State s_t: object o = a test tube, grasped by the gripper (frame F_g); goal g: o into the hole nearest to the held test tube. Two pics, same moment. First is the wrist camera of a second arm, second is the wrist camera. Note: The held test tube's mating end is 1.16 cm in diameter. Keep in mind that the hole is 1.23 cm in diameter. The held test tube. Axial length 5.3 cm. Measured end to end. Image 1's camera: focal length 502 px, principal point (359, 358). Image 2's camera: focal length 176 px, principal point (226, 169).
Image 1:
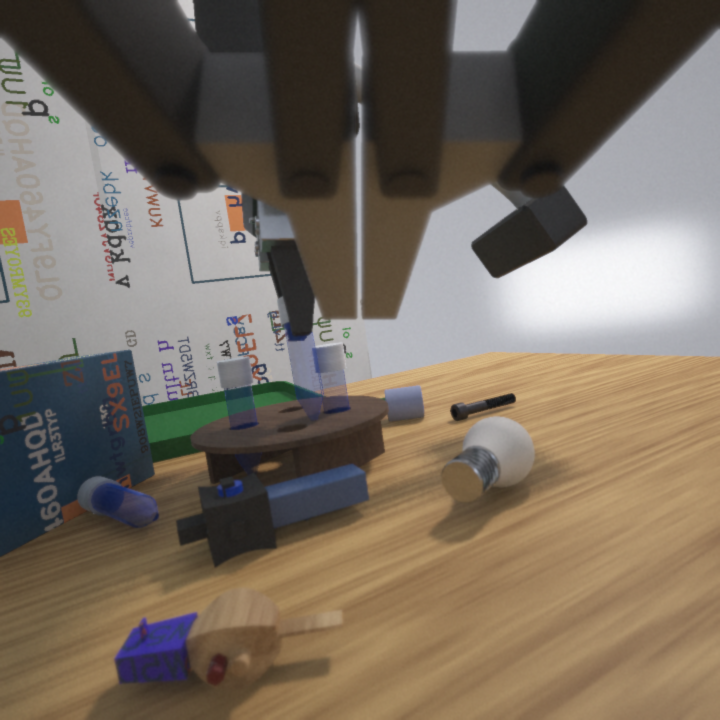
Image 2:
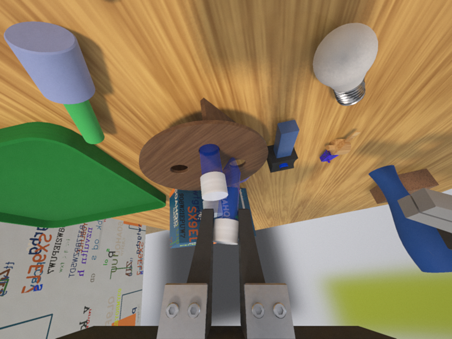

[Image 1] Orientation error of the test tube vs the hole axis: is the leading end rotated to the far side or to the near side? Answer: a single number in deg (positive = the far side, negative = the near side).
-14

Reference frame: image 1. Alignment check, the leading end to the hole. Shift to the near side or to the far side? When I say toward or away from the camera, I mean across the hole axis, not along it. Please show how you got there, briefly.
Image 1: leading end at (314, 420), hole at (292, 428)
Image 2: leading end at (232, 158), hole at (237, 164)
Let g be the gap along the axis, d the offset away from image 1's camera, and s the offset to the right in image 1
s ≈ 9.5 mm
In image 1 it looks 1.5 mm out along the axis: 0.98 g + 0.22 d - 0.01 s = 1.5
In image 2 it looks -2.4 mm across the axis (right is positive): -0.97 d + 0.25 s = -2.4
Solving: g = 0.5 mm, d = 4.9 mm
So: near side

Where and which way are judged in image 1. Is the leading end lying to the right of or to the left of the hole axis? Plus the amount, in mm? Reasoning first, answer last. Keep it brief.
Leading end at (314, 420), hole at (292, 428)
Gap along the axis ≈ 0.5 mm
Pushed straight in, it lands at (314, 421)
Its miss has a component of 23.4 px right
Scale that way ≈ 2.46 px/mm
Offset = 23.4 / 2.46 = 9.5 mm
So: right, 9.5 mm
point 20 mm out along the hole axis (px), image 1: (284, 379)
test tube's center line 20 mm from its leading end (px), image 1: (306, 373)
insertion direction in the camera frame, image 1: [0.14, 0.98, 0.10]
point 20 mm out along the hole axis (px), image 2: (242, 189)
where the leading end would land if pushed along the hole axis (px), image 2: (232, 157)
